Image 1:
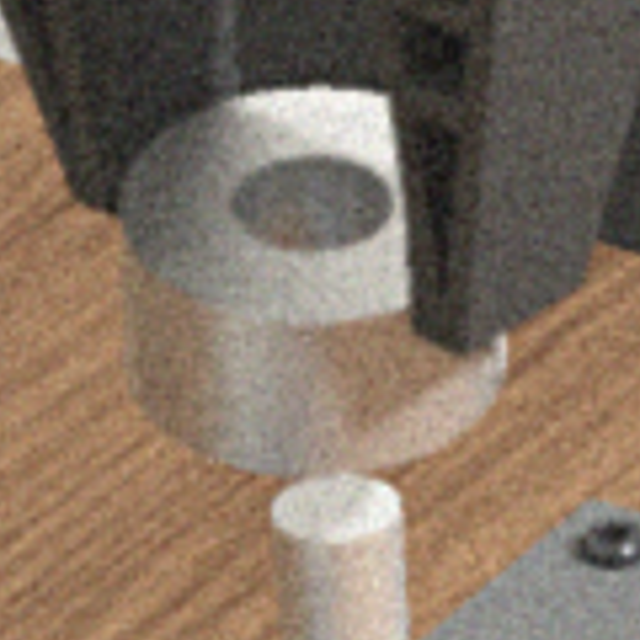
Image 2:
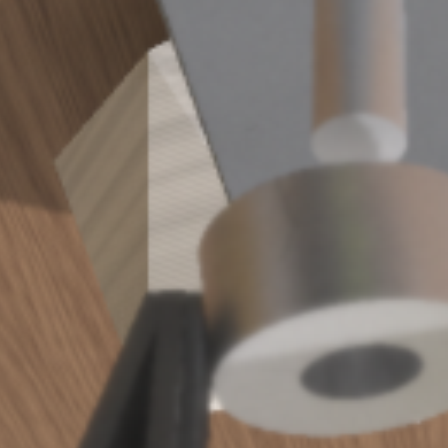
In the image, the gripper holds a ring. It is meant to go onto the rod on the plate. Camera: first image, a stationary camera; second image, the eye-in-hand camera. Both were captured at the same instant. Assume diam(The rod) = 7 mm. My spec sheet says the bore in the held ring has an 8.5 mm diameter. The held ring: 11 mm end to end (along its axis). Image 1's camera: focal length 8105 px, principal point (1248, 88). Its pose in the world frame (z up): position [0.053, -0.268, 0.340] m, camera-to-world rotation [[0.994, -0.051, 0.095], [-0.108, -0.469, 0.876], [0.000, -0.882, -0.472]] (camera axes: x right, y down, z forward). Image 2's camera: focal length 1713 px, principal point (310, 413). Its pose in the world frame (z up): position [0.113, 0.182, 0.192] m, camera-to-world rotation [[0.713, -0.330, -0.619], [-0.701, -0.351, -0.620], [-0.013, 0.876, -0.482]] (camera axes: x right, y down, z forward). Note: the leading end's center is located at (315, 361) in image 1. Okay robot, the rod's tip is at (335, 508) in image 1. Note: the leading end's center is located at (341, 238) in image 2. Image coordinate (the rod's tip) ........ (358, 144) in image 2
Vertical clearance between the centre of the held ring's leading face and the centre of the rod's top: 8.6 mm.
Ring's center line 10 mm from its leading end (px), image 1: (313, 212)
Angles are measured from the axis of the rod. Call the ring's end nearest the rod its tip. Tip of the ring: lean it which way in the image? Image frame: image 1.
Right
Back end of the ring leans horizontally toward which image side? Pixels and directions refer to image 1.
Right
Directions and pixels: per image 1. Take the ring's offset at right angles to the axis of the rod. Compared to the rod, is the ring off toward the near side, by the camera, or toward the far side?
Toward the far side, 1.1 mm.
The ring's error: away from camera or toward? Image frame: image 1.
Away from the camera.
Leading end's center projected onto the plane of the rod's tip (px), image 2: (342, 141)
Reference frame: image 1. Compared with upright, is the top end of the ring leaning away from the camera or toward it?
toward
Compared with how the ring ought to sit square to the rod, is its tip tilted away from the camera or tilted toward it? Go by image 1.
Away from the camera
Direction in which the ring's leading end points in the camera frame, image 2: [-0.12, -0.90, 0.41]
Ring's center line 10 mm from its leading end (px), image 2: (360, 364)
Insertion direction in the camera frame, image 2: [0.01, -0.88, 0.48]
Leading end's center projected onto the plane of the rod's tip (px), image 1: (323, 498)
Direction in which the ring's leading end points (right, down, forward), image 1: [-0.06, 0.81, 0.59]
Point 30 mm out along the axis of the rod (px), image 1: (305, 15)
